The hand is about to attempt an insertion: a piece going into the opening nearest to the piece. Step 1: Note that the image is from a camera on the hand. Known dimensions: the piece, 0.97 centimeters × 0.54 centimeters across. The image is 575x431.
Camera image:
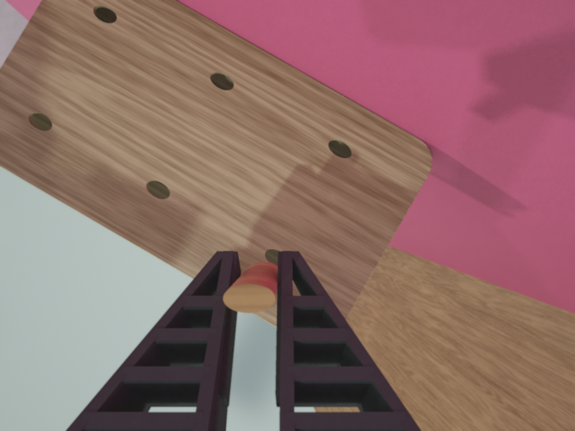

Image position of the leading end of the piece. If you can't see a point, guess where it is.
(263, 270)

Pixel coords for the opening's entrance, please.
(277, 258)

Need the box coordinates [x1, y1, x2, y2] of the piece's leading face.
[247, 261, 279, 279]

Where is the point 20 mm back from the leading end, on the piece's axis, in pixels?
(258, 280)

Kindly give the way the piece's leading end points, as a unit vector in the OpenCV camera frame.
[0.00, 0.03, 1.00]

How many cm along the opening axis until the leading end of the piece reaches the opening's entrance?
Can't tell exactly when looking along the axis: roughly 3.2 to 4.8 cm. A side view would settle it.

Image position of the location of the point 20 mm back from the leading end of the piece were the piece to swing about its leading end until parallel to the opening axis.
(258, 280)

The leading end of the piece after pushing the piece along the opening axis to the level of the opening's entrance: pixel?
(269, 258)

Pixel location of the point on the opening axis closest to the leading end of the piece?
(273, 270)

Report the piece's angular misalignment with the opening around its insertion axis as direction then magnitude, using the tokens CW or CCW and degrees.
CCW 30

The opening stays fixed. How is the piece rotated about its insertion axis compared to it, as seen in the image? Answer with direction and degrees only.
counterclockwise 30 degrees
